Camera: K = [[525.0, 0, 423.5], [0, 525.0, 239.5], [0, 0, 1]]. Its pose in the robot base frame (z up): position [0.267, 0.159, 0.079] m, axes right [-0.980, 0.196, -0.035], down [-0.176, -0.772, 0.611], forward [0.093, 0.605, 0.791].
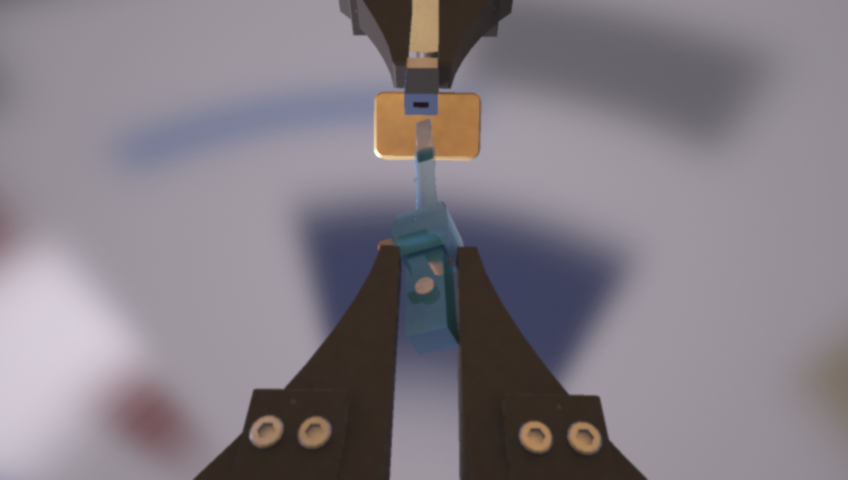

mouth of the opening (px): (421, 104)
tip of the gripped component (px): (423, 122)
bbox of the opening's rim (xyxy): [412, 101, 429, 107]
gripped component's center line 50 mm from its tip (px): (428, 236)
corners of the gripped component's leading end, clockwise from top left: (415, 122), (429, 118), (432, 122), (417, 127)
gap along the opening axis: 8.0 mm
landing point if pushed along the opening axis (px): (424, 108)
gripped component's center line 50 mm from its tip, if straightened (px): (419, 238)

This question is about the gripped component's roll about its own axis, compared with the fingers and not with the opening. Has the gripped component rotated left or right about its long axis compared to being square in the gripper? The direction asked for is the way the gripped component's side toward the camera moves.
left

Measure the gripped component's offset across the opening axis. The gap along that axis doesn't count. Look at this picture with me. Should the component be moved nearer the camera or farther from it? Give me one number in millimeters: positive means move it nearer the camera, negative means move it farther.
+1.4 mm

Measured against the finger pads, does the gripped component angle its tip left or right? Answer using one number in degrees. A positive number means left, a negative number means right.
2.6

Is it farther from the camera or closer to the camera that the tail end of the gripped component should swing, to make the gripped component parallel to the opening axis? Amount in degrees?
farther, 0.9 deg

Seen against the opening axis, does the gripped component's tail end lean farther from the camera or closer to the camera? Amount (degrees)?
closer, 0.9 deg

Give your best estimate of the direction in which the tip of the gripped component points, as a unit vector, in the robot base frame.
[0.22, 0.97, 0.10]

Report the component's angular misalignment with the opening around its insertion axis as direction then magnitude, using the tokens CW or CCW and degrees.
CCW 20.9

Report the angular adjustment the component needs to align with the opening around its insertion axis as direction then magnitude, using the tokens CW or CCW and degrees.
CW 20.9

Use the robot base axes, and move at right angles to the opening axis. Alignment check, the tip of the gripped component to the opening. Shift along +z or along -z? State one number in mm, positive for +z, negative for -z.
-1.4

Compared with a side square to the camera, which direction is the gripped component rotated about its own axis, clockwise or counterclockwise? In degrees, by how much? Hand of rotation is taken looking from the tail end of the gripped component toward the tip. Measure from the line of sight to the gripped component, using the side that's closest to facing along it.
counterclockwise, 18.9 deg

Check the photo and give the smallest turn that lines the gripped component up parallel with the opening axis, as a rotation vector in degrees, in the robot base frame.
[-1, 0, 3]

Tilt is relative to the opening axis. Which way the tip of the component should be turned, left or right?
It should be turned to the right.

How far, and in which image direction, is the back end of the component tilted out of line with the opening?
2.6° to the right
